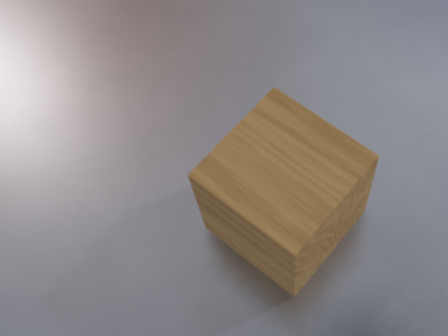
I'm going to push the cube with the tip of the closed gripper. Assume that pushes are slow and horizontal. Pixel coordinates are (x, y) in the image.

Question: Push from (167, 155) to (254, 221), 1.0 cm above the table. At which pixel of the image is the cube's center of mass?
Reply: (284, 195)

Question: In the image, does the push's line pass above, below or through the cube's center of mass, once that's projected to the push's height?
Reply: Below it

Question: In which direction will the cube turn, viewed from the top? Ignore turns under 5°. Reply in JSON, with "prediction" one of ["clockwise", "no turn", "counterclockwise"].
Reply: {"prediction": "counterclockwise"}
